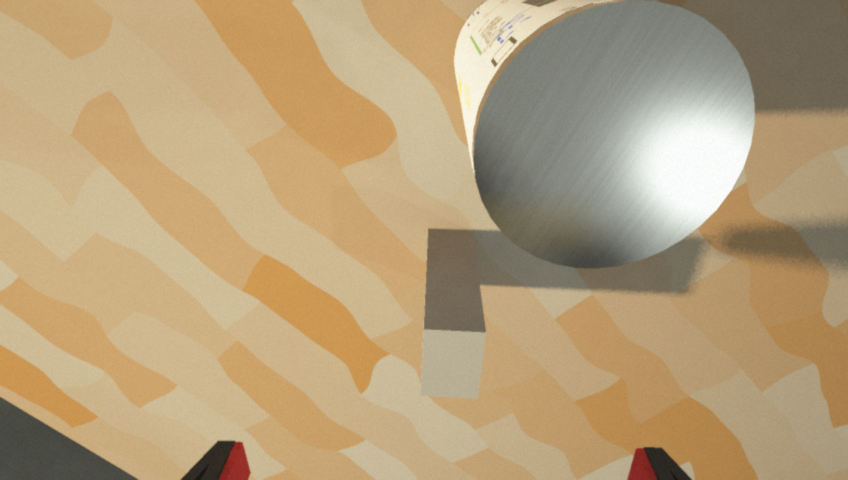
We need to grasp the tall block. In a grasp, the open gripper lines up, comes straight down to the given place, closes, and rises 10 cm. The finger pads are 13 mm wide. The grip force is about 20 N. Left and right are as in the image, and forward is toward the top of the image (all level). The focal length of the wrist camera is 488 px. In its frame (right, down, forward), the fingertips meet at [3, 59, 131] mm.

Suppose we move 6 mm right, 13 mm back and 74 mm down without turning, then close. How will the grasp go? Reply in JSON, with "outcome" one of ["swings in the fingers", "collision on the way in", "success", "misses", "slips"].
{"outcome": "success"}

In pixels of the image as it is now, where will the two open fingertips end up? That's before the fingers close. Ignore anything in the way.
[327, 326] and [576, 328]

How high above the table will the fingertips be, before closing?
65 mm

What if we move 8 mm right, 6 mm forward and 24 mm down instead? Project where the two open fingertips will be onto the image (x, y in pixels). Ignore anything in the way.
[295, 376] and [632, 381]
